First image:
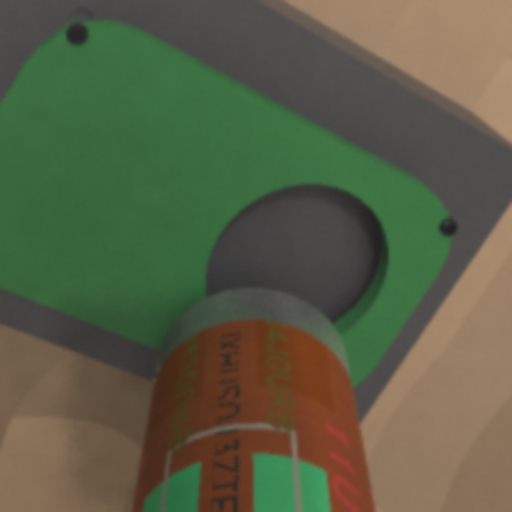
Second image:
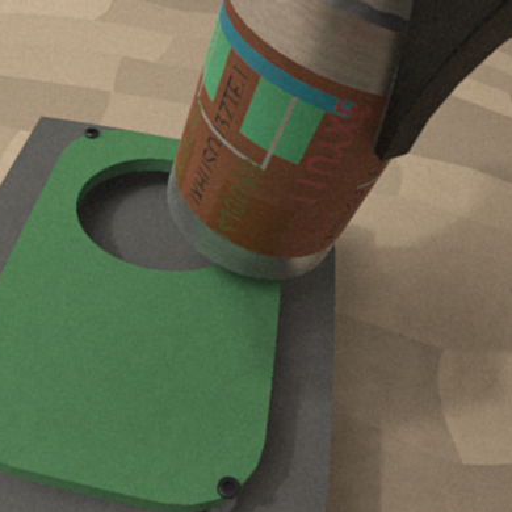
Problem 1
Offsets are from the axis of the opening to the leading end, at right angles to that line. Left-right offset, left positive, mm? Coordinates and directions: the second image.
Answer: -20.4 mm
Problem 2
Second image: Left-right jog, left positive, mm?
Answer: 20.4 mm
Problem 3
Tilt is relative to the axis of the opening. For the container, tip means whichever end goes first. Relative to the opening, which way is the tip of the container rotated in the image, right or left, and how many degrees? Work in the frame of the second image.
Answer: Left, 6.5 degrees
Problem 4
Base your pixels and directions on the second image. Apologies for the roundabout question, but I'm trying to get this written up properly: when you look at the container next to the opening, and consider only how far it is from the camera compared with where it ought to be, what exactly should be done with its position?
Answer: Move it farther from the camera
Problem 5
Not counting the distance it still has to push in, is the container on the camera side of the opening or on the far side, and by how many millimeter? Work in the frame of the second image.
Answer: On the camera side, 1.0 mm.
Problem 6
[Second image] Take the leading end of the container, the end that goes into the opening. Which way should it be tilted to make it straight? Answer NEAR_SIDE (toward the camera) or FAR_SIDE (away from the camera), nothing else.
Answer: NEAR_SIDE
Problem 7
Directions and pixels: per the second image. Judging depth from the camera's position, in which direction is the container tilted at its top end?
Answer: Toward the camera's position
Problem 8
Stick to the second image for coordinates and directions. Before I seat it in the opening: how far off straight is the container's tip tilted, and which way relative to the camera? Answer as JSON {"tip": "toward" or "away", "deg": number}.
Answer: {"tip": "away", "deg": 8.9}
